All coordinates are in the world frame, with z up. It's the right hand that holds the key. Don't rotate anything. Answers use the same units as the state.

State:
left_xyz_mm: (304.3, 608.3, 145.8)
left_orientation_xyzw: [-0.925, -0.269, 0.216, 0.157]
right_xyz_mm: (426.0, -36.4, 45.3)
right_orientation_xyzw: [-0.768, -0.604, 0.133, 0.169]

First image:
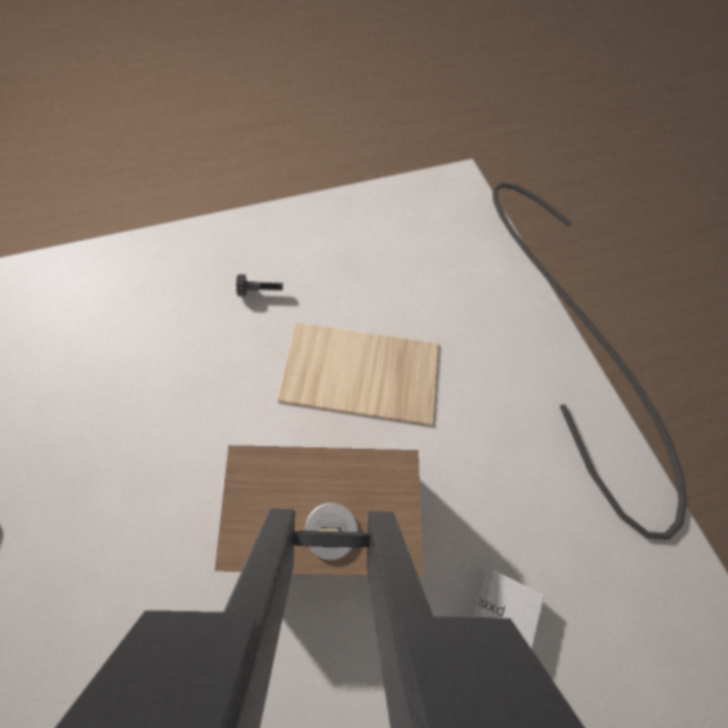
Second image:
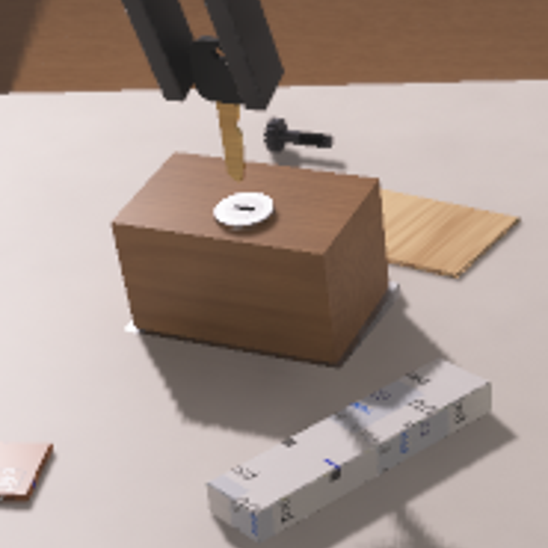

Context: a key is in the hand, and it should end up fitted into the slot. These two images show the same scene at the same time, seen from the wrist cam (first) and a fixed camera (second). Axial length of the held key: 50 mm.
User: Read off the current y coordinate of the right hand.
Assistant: -36.4

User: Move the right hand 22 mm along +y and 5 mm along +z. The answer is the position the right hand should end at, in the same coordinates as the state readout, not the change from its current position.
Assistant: (426.0, -14.4, 50.3)
